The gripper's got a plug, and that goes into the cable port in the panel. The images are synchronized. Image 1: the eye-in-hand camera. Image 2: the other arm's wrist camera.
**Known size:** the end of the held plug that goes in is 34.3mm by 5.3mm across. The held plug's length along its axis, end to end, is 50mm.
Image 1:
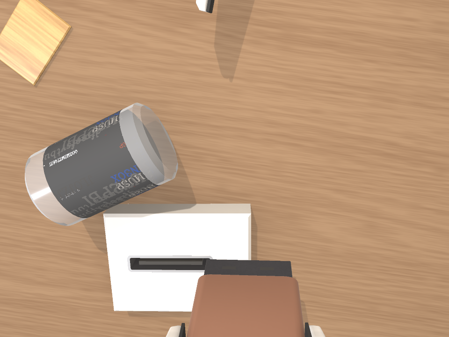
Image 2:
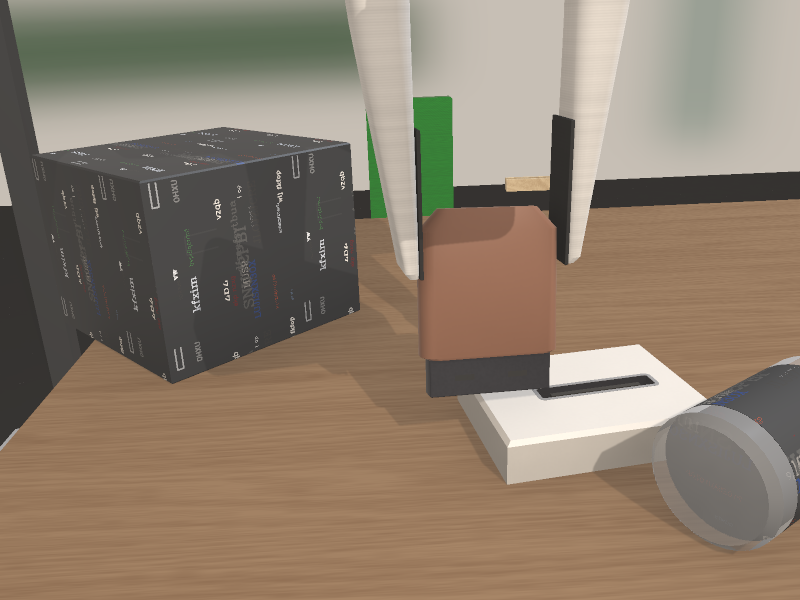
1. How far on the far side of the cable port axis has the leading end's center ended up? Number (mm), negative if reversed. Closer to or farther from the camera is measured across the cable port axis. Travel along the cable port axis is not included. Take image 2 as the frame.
-15.1
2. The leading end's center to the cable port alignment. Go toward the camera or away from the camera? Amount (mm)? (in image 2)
Away, 15.1 mm
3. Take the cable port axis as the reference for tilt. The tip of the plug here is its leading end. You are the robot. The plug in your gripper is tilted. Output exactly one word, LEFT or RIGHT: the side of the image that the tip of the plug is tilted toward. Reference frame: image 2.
RIGHT
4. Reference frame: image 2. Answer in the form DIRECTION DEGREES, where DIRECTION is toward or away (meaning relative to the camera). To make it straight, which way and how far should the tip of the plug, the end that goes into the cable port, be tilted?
away 12.3
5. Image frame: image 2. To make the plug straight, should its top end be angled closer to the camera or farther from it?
It should be angled closer to the camera.
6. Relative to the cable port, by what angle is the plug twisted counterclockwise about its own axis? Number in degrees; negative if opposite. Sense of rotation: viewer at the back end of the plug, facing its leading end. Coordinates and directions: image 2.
+1.0
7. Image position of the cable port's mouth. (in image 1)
x=170, y=264
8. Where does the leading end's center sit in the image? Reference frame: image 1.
x=248, y=264
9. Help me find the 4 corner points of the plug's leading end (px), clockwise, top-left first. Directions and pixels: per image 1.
x=206, y=258, x=290, y=260, x=290, y=270, x=207, y=268
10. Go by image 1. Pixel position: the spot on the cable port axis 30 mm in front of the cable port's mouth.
x=154, y=308
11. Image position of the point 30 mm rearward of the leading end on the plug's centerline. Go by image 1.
x=245, y=326
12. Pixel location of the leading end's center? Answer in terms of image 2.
x=488, y=390
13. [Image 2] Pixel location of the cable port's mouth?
x=595, y=386
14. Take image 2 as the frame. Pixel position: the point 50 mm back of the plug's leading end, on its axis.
x=486, y=208
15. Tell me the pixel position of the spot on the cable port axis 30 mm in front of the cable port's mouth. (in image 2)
x=602, y=289
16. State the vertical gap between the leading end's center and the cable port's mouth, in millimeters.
4.6 mm
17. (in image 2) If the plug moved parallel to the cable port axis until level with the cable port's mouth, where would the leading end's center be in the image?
x=488, y=405
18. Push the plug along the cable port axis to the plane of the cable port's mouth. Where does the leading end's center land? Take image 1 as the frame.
x=248, y=259
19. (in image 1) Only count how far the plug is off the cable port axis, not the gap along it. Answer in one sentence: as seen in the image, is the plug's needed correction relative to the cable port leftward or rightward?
Its needed correction is leftward.
